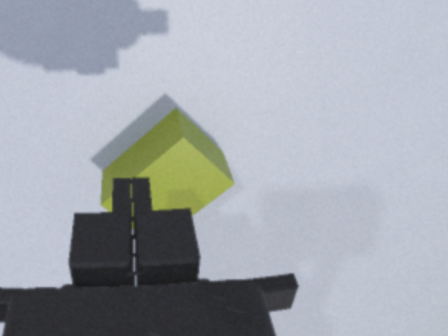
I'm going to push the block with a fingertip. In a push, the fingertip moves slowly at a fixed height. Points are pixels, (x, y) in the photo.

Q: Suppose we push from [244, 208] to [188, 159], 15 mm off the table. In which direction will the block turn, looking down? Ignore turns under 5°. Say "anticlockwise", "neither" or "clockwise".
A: anticlockwise
